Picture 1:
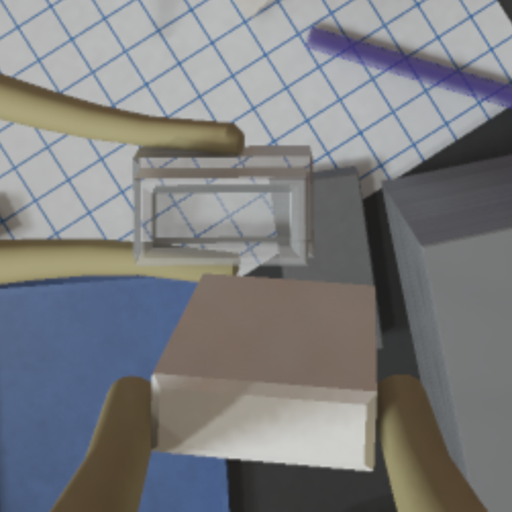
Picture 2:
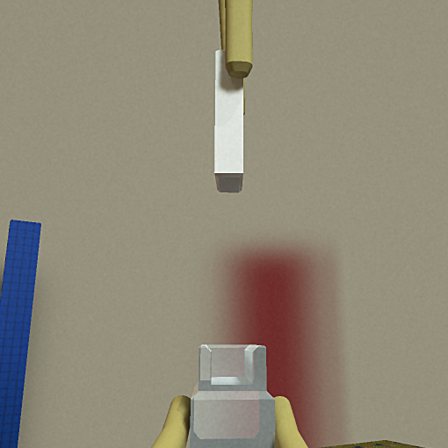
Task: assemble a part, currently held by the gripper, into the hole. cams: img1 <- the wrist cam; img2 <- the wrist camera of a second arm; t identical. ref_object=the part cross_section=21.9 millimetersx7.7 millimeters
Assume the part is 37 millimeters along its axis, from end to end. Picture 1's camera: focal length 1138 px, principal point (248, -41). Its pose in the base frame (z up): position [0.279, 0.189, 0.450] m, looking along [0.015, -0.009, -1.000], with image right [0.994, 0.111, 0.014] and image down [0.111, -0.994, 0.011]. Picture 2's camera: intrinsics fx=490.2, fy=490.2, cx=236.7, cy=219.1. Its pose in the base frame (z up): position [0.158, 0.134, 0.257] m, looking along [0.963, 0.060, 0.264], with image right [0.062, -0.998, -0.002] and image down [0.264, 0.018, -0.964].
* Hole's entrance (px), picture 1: (221, 222)
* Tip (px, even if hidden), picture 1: (287, 307)
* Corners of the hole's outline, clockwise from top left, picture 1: (150, 195), (290, 194), (291, 249), (151, 250)
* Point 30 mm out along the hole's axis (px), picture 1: (213, 273)
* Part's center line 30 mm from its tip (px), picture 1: (267, 399)
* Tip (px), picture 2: (229, 185)
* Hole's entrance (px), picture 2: (229, 345)
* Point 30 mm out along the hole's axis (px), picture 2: (229, 226)
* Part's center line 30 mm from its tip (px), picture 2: (229, 87)
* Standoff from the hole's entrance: 44.6 mm
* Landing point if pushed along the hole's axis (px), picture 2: (228, 344)
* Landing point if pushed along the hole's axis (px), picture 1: (281, 223)
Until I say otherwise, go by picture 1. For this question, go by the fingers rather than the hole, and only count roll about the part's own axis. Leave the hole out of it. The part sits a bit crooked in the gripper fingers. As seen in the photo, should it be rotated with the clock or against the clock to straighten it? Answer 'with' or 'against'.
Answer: against
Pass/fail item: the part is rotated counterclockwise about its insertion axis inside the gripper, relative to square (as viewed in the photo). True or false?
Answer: False
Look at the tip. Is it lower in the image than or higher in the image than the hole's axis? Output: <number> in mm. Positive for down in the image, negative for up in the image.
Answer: 0.1
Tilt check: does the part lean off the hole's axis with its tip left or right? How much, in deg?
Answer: Right, 5.3°
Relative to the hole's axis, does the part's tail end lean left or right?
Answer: Left
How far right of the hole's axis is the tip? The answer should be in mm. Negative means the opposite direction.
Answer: 10.1
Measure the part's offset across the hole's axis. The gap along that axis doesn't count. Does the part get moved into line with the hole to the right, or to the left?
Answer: left
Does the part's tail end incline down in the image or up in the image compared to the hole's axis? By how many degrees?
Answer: 0.0°
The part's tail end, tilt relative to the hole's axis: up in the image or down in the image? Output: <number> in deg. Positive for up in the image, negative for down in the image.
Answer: 0.0
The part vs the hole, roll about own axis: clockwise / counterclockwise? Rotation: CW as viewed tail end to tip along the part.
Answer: Clockwise
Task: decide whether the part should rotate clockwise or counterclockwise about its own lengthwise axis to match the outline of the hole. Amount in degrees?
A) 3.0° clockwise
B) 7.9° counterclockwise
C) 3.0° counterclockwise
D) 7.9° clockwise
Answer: C
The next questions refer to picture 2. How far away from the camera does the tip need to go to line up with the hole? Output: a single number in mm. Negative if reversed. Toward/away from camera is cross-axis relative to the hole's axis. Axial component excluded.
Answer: -10.1
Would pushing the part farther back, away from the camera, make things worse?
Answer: Yes
